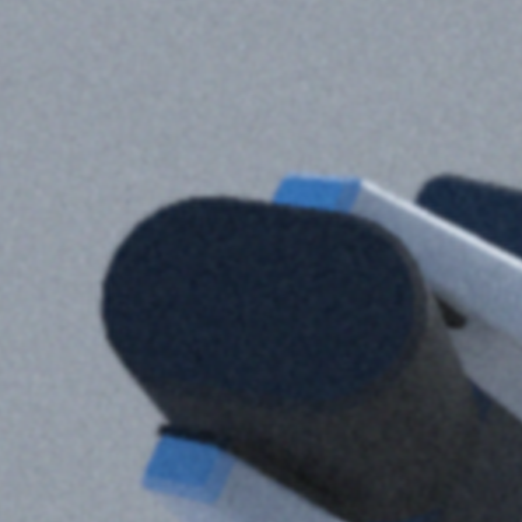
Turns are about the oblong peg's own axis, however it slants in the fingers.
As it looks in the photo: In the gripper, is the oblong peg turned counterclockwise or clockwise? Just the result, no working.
Counterclockwise
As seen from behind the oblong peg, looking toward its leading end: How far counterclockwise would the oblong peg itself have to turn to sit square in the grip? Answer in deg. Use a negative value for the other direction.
+12
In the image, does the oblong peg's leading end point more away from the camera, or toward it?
Toward
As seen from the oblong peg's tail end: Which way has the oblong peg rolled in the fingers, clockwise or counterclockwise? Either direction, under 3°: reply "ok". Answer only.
Clockwise
